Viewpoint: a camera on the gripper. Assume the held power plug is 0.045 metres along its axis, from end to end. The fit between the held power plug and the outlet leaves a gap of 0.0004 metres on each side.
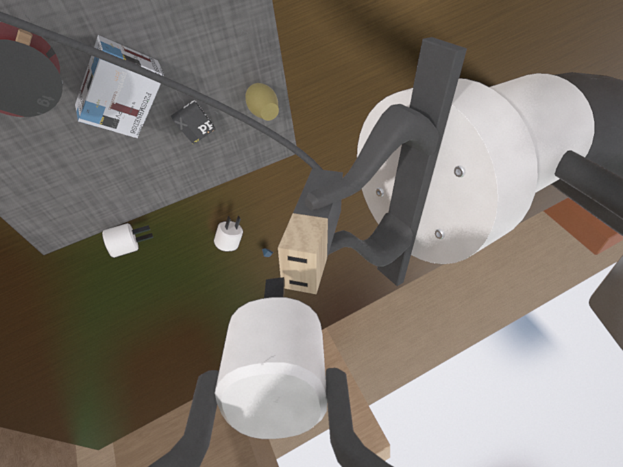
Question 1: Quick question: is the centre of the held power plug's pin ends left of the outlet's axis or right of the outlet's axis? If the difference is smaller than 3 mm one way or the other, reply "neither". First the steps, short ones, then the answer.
Tip at (278, 293), outlet at (297, 271)
Gap along the axis ≈ 8.6 mm
Pushed straight in, it lands at (285, 275)
Its miss has a component of 10.2 px left
Scale that way ≈ 2.77 px/mm
Offset = 10.2 / 2.77 = 3.7 mm
Answer: Left

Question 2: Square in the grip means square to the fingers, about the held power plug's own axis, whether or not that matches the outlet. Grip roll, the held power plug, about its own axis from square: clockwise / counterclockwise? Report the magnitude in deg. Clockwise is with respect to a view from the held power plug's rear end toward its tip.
8° counterclockwise

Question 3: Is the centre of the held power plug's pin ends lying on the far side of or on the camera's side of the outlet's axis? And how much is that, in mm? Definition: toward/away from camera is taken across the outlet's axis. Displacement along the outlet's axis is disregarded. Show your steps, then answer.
Tip at (278, 293), outlet at (297, 271)
Gap along the axis ≈ 8.6 mm
Pushed straight in, it lands at (285, 275)
Its miss has a component of 7.4 px away from the camera
Scale that way ≈ 1.76 px/mm
Offset = 7.4 / 1.76 = 4.2 mm
Answer: 4.2 mm to the far side

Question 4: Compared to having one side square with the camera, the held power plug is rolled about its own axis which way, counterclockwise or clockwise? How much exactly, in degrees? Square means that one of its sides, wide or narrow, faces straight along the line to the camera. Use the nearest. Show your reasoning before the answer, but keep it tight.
Across its tip, its midline runs from (270, 294) to (287, 292)
Square to the camera, that would run from (269, 292) to (287, 293)
So it's rolled about 13° counterclockwise
Answer: 13° counterclockwise

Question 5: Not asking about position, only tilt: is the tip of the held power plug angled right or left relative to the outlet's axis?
Left

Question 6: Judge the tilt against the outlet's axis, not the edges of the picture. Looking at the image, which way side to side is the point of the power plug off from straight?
Left

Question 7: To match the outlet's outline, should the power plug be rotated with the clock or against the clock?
with

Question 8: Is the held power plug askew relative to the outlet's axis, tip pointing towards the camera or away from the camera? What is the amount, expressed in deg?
15° away

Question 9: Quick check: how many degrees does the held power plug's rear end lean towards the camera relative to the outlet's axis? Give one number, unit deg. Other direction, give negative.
15
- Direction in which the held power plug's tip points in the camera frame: [-0.03, -0.52, 0.85]
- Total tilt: 19°
